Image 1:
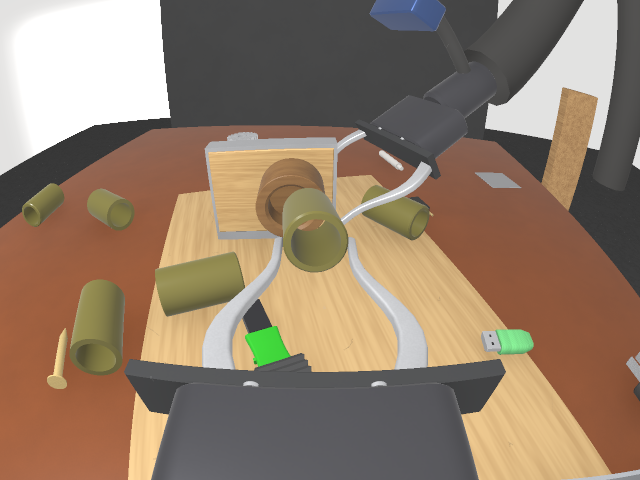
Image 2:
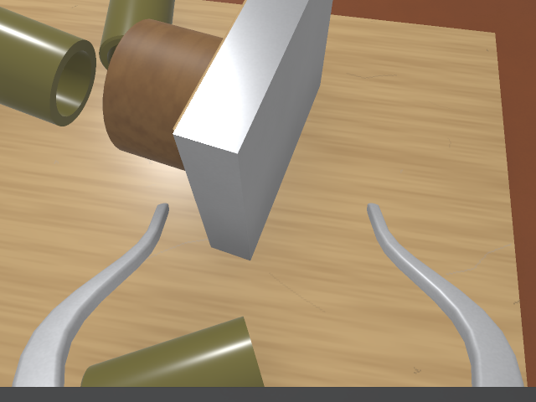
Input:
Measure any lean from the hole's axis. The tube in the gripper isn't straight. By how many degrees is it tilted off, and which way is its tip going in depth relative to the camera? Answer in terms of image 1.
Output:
12.6°, tip away from the camera

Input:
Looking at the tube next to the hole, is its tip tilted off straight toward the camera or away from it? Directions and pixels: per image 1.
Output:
Its tip is tilted off away from the camera.

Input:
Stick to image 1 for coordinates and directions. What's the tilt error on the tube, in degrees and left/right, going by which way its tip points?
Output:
2.6° left

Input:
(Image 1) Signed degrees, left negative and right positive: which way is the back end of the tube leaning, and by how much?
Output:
+2.6°

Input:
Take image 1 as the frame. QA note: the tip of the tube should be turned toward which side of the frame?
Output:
Right

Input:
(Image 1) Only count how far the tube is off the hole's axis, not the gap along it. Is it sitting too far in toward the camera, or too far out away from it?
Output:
Too far in toward the camera

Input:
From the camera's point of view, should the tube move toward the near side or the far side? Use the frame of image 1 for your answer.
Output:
Toward the far side.

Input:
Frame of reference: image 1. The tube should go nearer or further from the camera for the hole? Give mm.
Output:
Further, 6.6 mm.

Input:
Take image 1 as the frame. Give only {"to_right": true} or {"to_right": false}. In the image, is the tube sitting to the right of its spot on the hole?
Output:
{"to_right": true}

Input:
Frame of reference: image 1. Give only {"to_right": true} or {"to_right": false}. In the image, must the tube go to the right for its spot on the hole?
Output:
{"to_right": false}

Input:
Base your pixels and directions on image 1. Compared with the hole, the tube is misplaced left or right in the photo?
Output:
Right
